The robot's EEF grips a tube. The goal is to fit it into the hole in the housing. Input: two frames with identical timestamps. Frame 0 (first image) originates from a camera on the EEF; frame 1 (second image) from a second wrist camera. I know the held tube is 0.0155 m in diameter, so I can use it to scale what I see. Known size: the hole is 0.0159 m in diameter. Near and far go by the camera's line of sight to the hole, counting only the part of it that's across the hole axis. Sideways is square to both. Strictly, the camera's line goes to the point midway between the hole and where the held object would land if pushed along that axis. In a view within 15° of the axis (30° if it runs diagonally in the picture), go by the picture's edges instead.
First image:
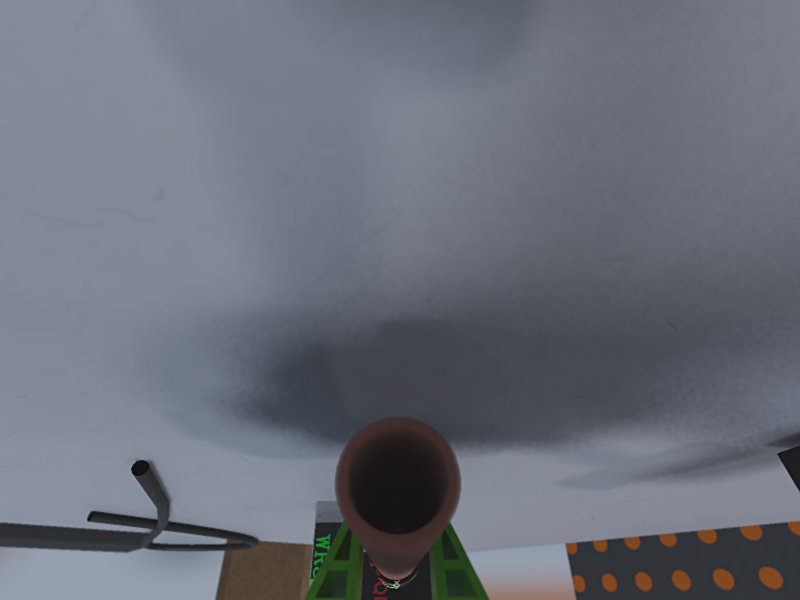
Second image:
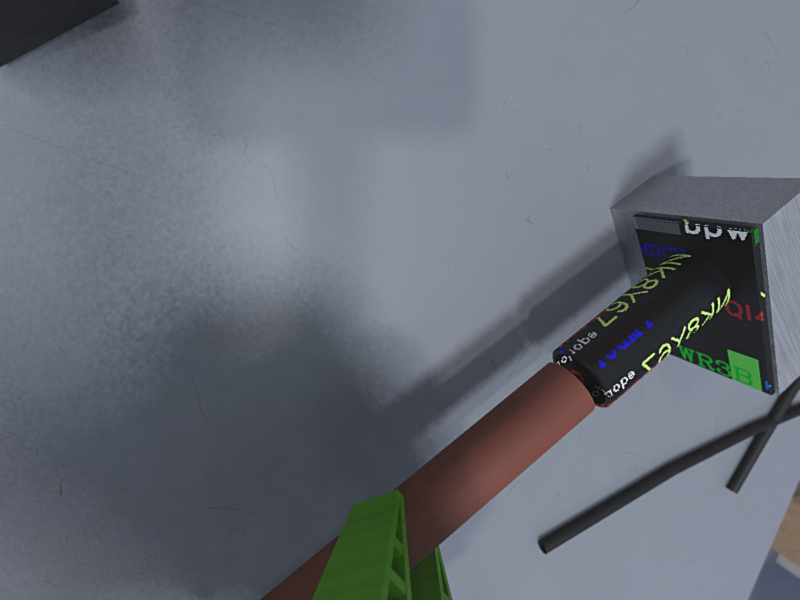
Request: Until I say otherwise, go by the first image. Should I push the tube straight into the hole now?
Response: Yes. It's lined up and straight, so push it straight in.
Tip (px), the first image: [395, 552]
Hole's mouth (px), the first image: [395, 553]
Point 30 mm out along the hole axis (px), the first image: [395, 544]
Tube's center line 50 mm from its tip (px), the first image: [396, 535]
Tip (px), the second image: [569, 386]
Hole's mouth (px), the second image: [579, 378]
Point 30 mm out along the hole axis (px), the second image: [490, 453]
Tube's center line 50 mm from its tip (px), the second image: [414, 517]
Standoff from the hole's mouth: 3.3 mm
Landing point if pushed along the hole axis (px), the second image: [579, 378]
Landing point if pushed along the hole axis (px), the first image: [395, 553]
